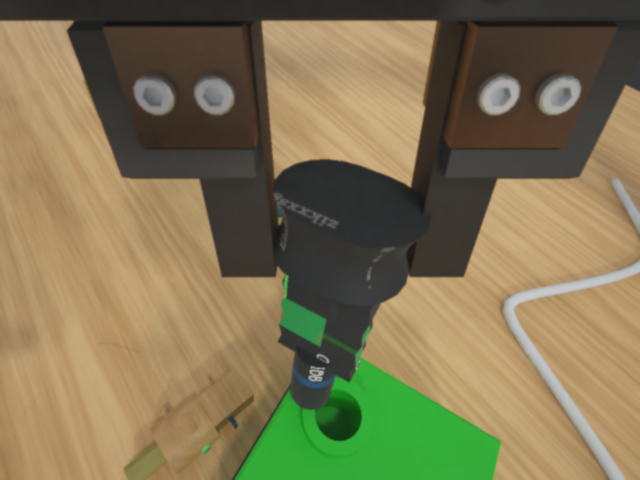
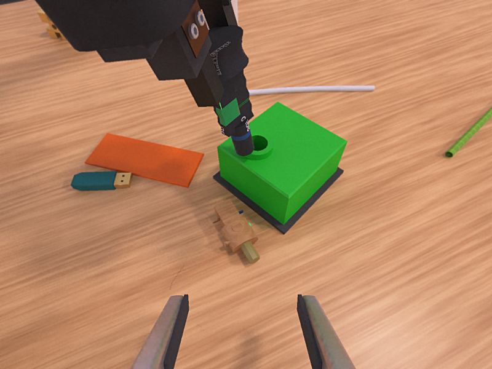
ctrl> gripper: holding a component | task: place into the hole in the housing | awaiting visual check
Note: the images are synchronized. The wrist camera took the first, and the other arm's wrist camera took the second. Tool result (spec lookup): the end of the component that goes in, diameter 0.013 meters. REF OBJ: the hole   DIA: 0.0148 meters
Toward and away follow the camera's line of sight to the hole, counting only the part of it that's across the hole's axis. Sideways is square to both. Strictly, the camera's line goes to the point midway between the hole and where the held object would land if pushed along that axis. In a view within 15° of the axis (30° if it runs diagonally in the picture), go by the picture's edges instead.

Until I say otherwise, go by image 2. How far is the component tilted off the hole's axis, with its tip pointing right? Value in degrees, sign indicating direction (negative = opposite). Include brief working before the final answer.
Tip at [245, 149]
50 mm back along its center line: [227, 85]
If it were straight, that would be at [244, 86]
The difference has a component of 17.2 px left
At about 1.83 px/mm, that's 17.2 / 1.83 = 9.4 mm
Its upper end leans asin(9.4 / 50) = 11° that way, so its tip points right
=> 11
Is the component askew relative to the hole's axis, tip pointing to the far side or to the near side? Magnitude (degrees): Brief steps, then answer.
If it were straight, the component would be seen about 43° from end-on
It's seen about 47° from end-on
Its upper end leans 47 - 43 = 4° to the far side, so its tip points to the near side
=> 4 degrees to the near side
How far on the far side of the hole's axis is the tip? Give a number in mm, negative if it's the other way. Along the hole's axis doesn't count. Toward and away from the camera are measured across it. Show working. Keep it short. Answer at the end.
Image 2: tip at [245, 149], hole at [257, 142]
Image 1: tip at [310, 390], hole at [338, 414]
Let g be the gap along the axis, d the offset away from image 2's camera, and s the offset to the right in image 2
s ≈ -8.4 mm
In image 2 it looks -4.6 mm out along the axis: 0.69 g + 0.72 d + 0.02 s = -4.6
In image 1 it looks -11.2 mm across the axis (right is positive): 0.66 d + 0.75 s = -11.2
Solving: g = 1.3 mm, d = -7.4 mm
=> -7.4
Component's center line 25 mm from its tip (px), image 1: [319, 346]
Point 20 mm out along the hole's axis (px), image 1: [349, 397]
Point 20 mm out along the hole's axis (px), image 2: [258, 121]
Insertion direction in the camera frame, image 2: [0.02, 0.58, 0.82]
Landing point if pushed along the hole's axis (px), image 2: [245, 150]
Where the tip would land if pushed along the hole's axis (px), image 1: [309, 391]
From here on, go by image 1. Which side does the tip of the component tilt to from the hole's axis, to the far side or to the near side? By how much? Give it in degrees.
10 degrees to the near side
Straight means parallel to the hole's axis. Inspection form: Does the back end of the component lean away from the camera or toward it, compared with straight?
The back end leans 10° away from the camera.
